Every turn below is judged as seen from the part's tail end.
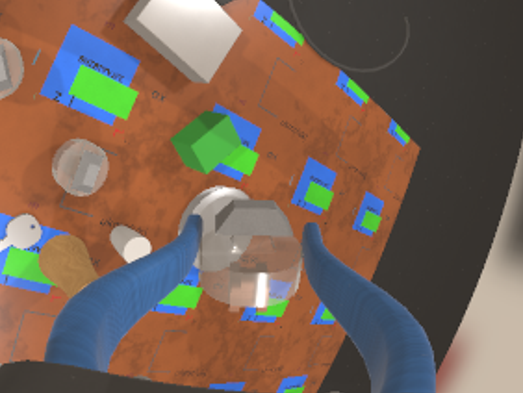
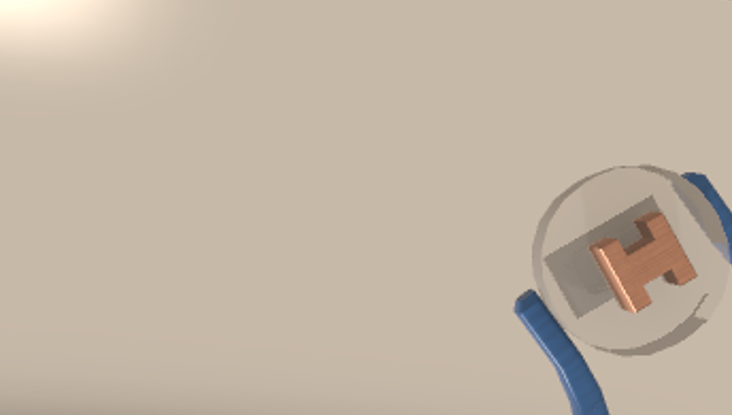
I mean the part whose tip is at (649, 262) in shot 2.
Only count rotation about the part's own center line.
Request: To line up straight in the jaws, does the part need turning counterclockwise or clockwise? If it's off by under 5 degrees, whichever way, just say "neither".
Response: clockwise
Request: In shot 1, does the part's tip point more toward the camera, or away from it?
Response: away
